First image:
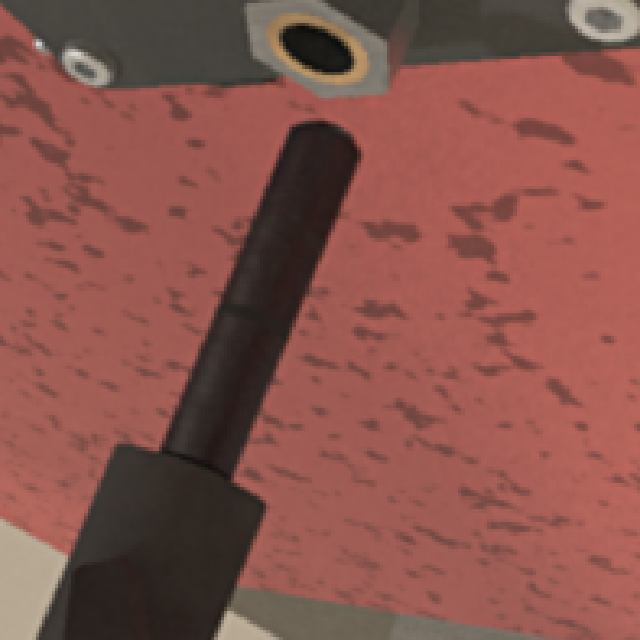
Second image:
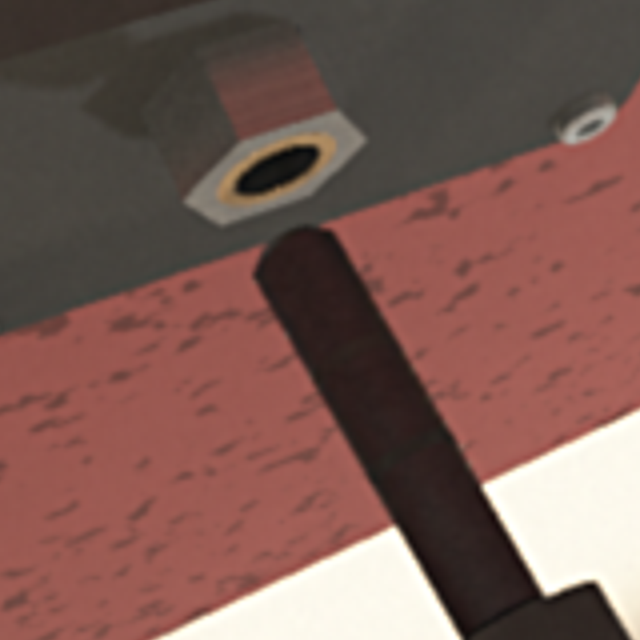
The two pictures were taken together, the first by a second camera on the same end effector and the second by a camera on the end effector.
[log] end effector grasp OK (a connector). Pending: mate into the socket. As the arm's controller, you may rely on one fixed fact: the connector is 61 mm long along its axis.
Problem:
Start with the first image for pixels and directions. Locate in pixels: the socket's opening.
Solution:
(317,49)
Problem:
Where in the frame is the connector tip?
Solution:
(329,133)
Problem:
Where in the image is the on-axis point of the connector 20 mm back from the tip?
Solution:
(237,360)
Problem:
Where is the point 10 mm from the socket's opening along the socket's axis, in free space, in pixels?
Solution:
(269,154)
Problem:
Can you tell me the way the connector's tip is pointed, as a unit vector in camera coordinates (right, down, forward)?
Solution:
[0.38, -0.92, 0.09]
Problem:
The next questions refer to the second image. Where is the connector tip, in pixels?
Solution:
(288,245)
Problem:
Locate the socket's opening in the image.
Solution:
(277,170)
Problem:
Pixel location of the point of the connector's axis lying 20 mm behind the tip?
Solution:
(435,500)
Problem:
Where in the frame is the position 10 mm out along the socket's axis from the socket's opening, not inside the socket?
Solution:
(341,298)
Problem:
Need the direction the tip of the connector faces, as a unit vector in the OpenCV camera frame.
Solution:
[-0.50, -0.86, 0.12]
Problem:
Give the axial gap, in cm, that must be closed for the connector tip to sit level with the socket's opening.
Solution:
0.63 cm
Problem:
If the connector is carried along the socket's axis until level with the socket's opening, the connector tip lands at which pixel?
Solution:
(247,162)
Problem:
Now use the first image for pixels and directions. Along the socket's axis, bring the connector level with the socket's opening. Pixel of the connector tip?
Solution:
(358,68)
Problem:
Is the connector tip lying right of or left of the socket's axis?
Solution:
Right
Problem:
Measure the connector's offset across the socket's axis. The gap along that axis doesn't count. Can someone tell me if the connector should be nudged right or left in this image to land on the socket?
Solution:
It should be nudged left.
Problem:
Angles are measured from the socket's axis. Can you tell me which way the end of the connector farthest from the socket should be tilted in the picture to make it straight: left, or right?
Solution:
Left
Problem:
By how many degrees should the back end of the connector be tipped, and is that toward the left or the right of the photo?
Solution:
2°, toward the left.
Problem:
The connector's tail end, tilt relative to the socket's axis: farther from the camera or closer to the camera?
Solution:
Farther
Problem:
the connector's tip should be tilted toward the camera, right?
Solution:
no
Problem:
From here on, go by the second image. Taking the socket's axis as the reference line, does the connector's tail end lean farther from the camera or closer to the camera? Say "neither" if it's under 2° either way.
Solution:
Closer
